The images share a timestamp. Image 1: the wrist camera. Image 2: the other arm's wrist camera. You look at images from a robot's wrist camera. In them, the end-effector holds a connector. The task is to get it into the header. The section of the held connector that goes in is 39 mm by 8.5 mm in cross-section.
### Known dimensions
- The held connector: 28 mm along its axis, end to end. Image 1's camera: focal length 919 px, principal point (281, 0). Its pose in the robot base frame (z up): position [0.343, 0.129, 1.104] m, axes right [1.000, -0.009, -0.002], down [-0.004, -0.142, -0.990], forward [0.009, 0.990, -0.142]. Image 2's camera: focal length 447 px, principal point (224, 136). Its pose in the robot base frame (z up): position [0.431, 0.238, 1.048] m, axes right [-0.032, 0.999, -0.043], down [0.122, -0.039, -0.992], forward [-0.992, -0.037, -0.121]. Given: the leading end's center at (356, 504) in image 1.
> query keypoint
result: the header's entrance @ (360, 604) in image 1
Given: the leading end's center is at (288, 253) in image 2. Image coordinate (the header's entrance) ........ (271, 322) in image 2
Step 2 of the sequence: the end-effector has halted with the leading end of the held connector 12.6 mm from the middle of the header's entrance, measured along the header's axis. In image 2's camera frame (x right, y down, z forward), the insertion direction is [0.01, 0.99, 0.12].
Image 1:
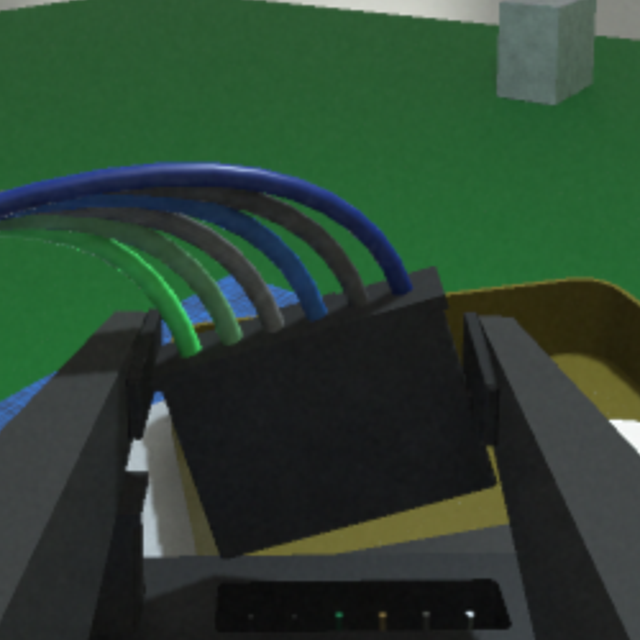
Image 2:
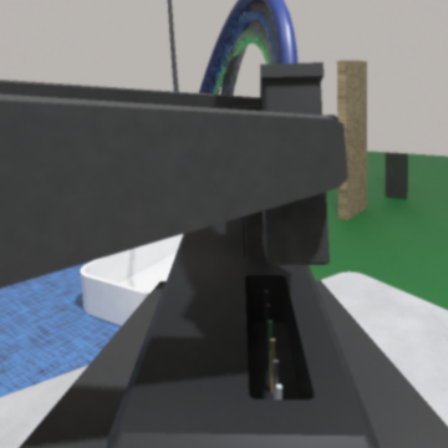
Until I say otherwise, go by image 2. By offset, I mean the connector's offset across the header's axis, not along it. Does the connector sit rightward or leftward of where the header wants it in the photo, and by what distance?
Rightward, 3.0 mm
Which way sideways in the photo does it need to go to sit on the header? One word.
left
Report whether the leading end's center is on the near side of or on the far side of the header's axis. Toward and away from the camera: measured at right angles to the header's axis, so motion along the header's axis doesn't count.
far side
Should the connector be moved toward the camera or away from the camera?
toward the camera
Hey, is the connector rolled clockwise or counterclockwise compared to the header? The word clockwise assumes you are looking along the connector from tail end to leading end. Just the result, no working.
clockwise
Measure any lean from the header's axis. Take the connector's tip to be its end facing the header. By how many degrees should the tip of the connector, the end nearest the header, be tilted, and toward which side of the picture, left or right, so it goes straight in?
1.9° to the left
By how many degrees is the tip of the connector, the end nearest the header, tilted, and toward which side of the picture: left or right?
1.9° to the right
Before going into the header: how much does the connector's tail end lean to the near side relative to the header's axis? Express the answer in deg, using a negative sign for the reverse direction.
-17.3
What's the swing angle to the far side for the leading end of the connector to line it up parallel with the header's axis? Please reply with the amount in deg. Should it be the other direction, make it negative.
17.3
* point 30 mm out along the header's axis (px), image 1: (361, 397)
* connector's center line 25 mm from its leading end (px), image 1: (302, 341)
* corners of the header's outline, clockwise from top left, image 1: (218, 582), (497, 578), (513, 629), (213, 633)
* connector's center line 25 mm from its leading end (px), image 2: (284, 115)
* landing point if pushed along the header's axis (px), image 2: (288, 321)
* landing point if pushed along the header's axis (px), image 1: (356, 588)
